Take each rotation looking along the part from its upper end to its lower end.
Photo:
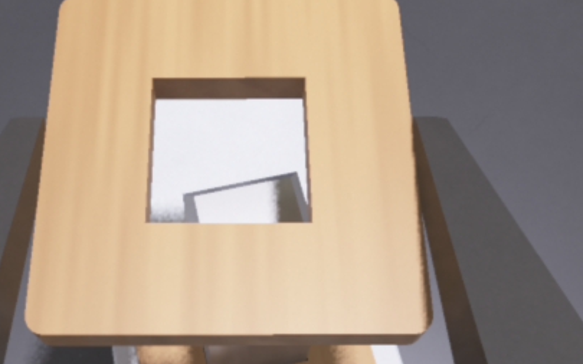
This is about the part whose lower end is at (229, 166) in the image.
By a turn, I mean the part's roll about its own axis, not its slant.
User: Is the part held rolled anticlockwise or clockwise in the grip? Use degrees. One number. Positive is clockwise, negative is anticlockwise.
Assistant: 0
